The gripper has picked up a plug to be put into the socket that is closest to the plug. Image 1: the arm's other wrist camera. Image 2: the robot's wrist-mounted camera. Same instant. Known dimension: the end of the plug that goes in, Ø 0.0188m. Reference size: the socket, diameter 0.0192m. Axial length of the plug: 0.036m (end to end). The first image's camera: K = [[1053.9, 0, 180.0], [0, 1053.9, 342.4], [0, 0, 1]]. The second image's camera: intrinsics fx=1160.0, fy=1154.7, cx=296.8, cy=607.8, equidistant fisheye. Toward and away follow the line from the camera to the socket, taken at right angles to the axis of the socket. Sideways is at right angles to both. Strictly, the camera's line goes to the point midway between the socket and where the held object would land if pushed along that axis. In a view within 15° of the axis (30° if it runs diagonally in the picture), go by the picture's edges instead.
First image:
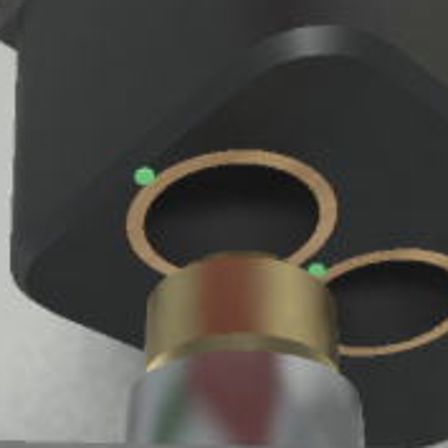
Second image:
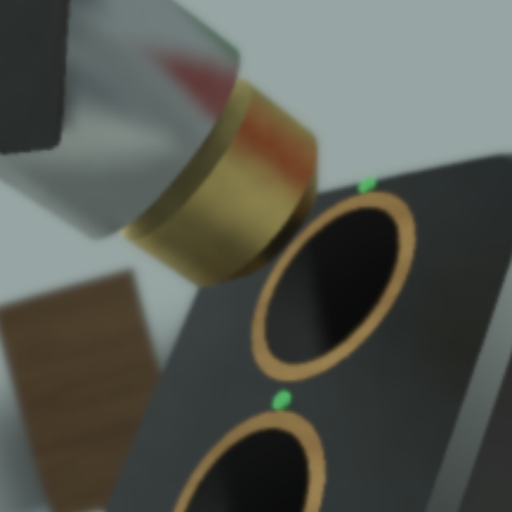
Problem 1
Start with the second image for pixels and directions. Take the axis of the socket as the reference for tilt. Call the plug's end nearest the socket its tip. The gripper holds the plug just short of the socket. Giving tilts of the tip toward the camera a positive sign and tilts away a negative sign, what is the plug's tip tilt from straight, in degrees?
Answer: +5.0°
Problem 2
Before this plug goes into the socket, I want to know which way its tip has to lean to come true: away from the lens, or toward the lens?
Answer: Away from the lens
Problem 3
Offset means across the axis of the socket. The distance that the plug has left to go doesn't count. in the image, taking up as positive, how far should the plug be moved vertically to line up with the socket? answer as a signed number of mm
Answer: -1.6 mm
